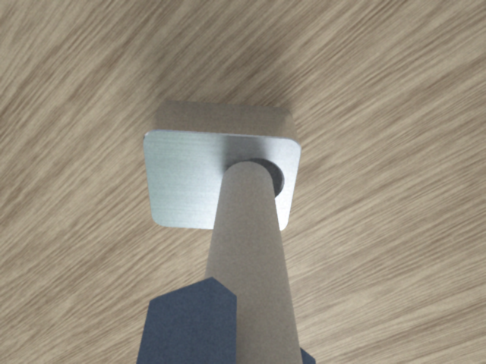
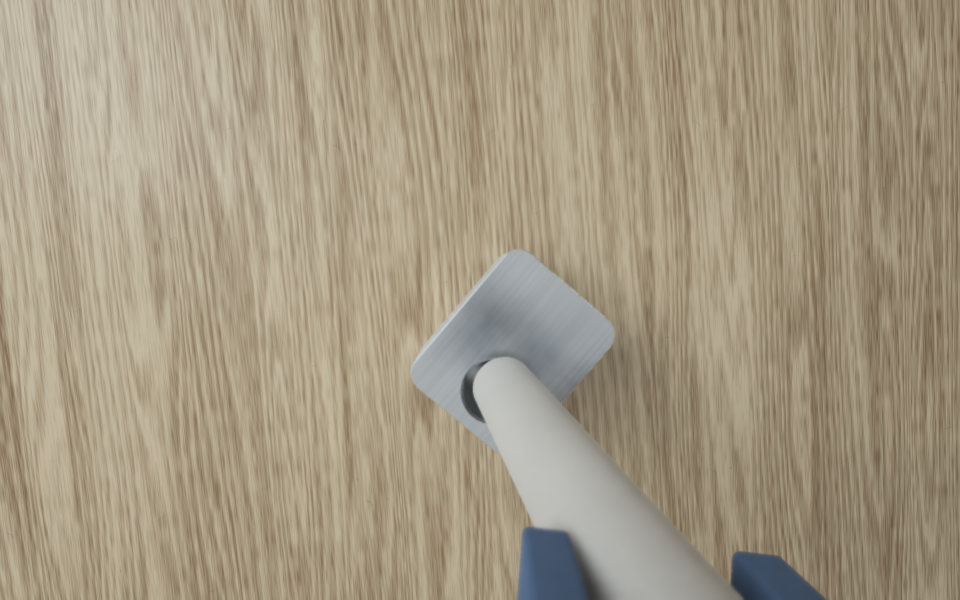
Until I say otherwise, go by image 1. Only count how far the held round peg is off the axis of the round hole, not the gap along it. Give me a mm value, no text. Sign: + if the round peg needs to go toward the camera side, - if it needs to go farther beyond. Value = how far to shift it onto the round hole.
-0.8
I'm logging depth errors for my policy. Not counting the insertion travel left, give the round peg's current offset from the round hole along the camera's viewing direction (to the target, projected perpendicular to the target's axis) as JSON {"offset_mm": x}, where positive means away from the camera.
{"offset_mm": -0.8}
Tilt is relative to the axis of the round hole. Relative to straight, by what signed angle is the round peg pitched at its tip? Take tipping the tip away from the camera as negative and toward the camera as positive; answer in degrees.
-12°
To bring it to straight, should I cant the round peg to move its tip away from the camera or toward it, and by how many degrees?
Tip toward the camera, 12°
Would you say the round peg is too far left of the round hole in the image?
Yes
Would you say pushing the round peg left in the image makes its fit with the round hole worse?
Yes
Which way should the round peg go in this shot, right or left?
It should go right.
